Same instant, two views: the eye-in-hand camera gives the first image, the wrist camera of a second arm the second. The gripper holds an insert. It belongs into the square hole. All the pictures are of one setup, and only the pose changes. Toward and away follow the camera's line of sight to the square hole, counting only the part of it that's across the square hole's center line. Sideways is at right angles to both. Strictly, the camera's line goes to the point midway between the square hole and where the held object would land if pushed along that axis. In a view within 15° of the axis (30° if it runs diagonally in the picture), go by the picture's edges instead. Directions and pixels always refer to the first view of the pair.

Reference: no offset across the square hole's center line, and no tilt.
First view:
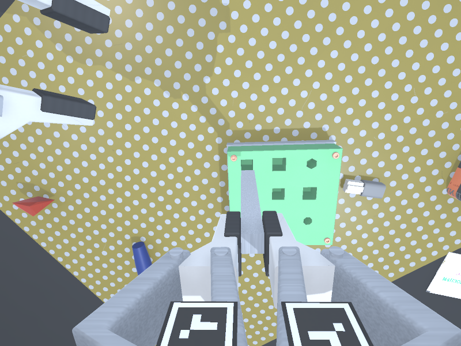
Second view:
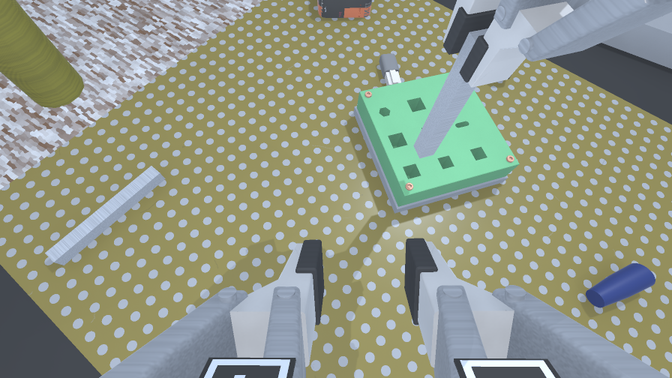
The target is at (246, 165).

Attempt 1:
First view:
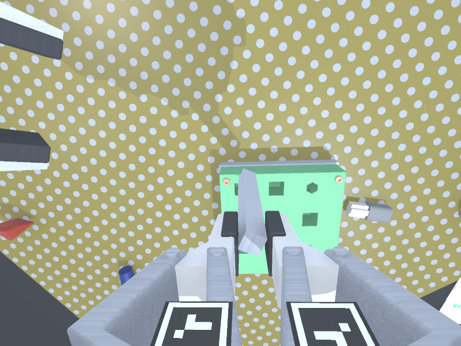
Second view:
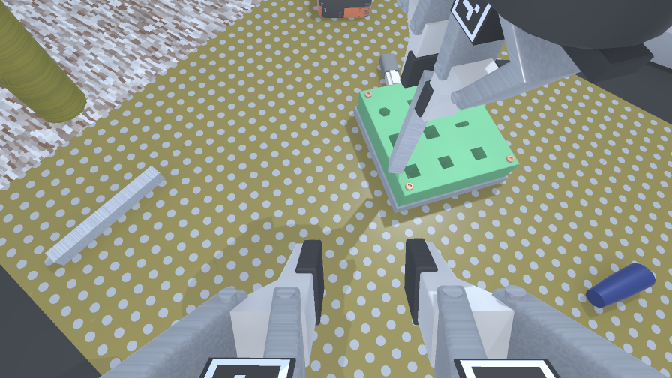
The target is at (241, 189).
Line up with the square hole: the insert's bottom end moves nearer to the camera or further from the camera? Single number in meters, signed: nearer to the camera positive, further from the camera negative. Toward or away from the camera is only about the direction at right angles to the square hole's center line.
-0.0120

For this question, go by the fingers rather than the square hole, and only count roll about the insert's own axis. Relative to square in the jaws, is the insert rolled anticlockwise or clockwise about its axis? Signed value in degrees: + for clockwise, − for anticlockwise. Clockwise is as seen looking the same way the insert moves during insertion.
24

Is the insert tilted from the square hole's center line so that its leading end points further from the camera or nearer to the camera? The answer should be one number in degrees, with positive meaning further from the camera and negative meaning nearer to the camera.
0

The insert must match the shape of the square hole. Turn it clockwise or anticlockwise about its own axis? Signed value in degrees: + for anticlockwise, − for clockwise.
24

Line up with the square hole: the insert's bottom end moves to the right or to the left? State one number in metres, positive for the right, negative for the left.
-0.0046

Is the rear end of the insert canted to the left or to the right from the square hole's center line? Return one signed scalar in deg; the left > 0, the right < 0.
0
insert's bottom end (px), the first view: (246, 176)

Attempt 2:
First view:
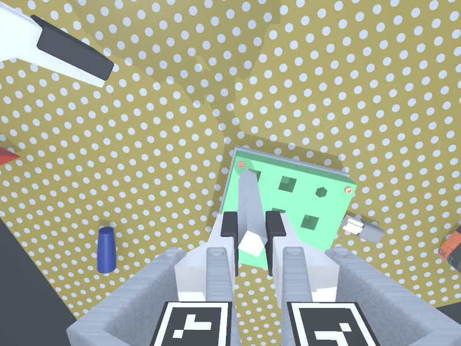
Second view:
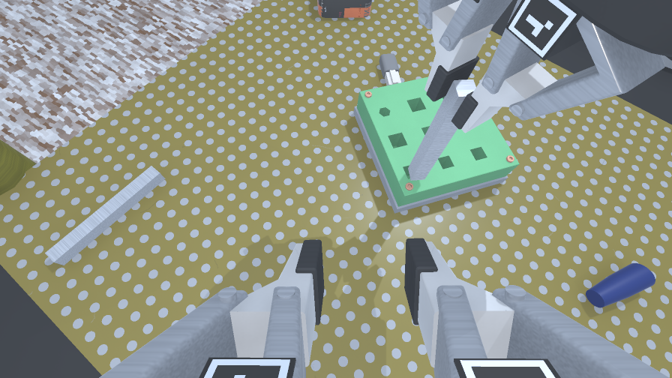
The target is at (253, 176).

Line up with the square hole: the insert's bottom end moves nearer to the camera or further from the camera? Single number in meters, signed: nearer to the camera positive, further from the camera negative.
-0.0018

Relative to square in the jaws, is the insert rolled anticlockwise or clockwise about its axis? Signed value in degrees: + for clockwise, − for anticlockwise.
27

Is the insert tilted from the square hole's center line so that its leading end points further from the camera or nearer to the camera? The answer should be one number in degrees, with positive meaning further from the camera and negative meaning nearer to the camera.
0

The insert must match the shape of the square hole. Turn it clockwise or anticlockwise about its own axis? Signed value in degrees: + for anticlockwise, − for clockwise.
12

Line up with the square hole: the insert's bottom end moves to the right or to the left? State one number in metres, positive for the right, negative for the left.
0.0044

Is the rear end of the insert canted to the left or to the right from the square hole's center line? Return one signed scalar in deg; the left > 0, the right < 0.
0
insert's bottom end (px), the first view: (247, 176)

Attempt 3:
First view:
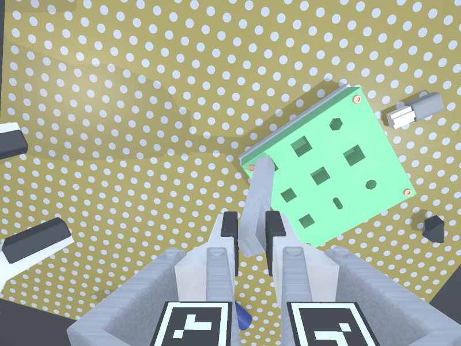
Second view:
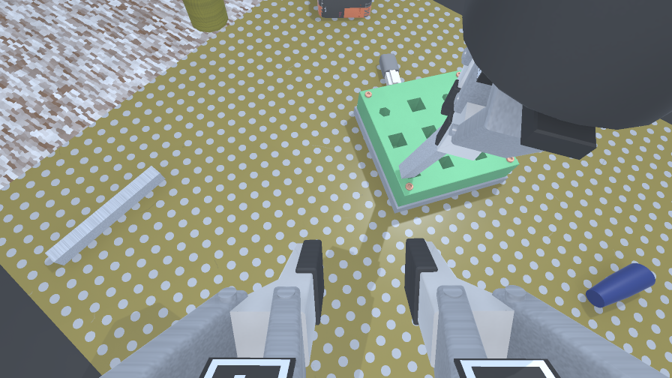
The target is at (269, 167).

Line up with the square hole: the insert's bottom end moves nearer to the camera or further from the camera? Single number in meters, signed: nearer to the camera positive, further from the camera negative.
-0.0047

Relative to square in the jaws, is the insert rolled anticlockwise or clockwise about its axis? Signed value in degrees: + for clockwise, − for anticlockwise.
-27

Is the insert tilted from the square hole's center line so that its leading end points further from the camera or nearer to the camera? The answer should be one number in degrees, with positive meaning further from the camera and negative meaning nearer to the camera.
-4

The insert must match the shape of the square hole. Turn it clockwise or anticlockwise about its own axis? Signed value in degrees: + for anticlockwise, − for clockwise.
7

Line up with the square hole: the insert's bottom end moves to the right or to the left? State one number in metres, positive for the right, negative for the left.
0.0014

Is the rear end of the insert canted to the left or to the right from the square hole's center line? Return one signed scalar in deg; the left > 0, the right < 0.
12
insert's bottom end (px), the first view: (265, 163)

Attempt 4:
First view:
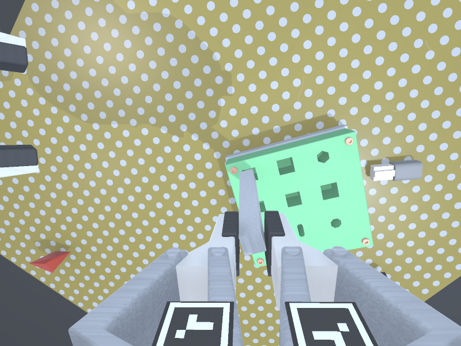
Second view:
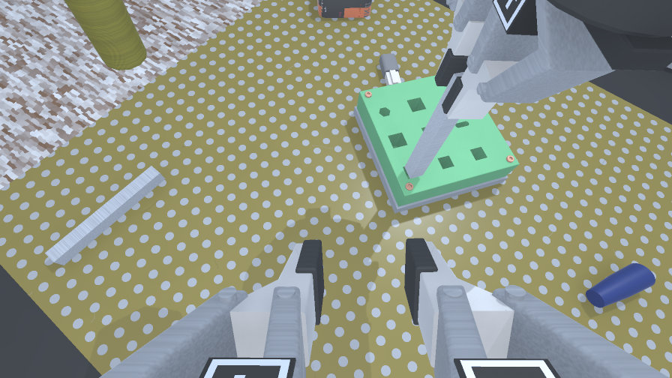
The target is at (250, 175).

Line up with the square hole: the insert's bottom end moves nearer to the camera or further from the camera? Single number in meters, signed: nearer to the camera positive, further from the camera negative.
0.0001

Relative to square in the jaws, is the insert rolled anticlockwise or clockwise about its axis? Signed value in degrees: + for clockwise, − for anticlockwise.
-15

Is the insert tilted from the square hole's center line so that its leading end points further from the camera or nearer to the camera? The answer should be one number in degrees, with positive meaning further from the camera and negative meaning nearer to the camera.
-2

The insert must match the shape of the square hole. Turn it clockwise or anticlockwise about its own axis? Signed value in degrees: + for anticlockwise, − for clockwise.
0

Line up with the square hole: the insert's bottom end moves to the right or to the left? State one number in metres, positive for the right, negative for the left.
0.0017

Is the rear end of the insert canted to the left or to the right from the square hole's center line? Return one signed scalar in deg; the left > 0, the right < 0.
-3
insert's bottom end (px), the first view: (247, 176)

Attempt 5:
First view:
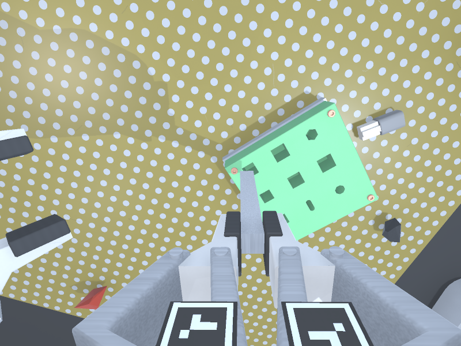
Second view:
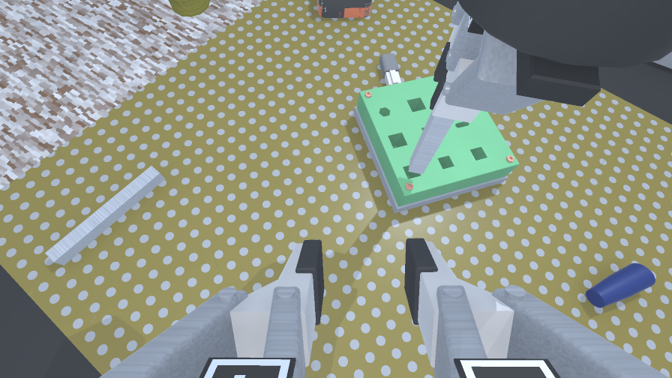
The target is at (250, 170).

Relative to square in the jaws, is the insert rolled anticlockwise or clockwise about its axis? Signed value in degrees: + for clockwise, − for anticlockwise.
0

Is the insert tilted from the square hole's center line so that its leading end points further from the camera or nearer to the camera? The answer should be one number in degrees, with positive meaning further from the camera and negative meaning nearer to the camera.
3

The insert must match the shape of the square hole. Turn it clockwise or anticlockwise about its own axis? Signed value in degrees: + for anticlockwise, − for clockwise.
30

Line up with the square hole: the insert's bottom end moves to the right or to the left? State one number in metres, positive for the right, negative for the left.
0.0040

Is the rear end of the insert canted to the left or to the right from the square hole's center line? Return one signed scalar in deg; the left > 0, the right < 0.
2
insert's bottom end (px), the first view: (246, 177)
